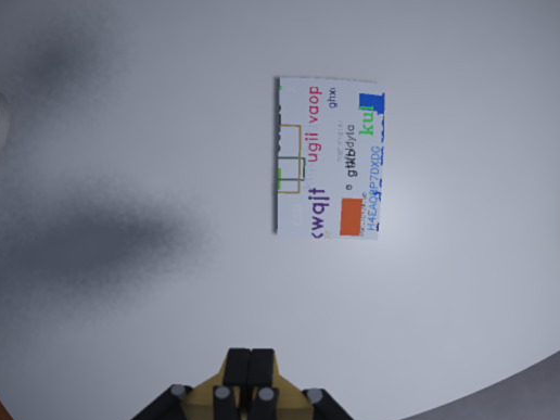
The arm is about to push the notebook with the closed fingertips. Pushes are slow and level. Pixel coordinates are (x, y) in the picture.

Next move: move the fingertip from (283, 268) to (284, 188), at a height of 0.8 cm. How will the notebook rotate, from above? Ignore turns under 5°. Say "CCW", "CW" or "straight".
CW
